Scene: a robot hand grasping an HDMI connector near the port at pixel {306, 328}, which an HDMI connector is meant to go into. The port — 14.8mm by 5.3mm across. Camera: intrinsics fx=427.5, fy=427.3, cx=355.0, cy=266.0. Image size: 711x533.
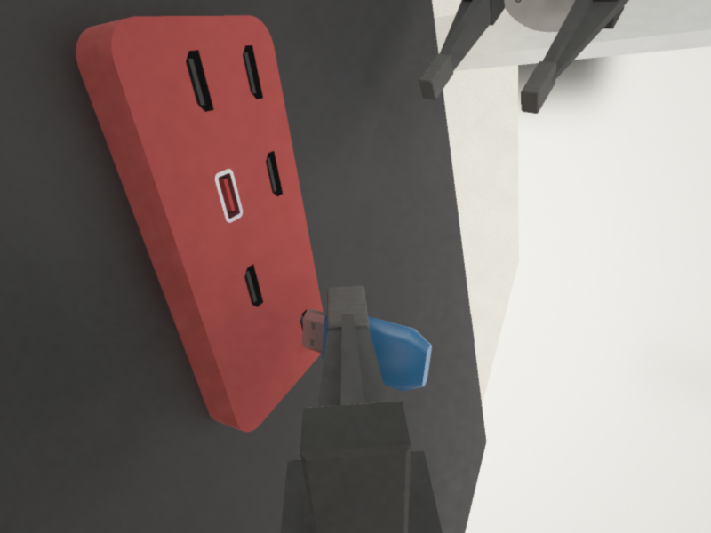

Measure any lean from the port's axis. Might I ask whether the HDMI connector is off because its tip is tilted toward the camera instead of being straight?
Yes
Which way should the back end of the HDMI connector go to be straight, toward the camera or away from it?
Toward the camera, by 4°.
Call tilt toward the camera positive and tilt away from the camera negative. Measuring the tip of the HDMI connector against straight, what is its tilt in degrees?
+4°
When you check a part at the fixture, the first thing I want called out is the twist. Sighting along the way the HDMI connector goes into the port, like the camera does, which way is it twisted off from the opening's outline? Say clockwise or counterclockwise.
clockwise
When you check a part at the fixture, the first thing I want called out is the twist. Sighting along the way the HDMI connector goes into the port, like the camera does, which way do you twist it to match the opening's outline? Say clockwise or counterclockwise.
counterclockwise
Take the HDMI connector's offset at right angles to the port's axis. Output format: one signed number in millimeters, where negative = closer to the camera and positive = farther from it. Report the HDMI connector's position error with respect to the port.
-18
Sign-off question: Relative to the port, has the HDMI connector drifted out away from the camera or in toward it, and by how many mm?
In toward the camera, 18 mm
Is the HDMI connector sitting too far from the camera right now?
No
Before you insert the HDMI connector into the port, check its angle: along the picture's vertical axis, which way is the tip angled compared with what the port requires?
Up
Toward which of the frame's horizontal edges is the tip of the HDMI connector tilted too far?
Toward the top edge
